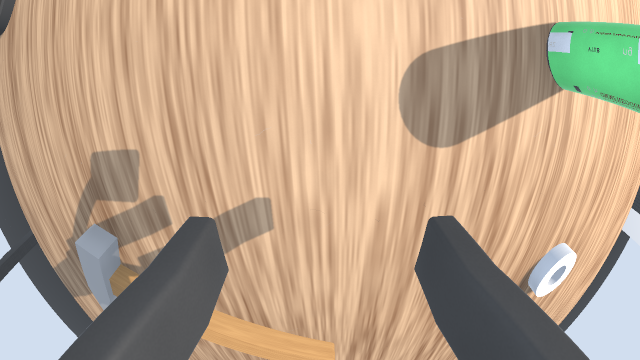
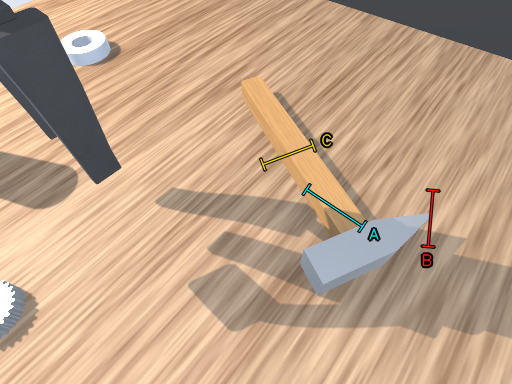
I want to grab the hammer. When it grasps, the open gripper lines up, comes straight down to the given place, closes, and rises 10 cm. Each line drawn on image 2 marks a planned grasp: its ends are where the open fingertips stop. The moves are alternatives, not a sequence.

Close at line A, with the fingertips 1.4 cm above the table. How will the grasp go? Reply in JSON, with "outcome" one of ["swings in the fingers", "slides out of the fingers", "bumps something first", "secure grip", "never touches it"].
{"outcome": "bumps something first"}

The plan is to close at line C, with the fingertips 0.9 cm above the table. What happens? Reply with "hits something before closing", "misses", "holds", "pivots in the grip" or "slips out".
pivots in the grip
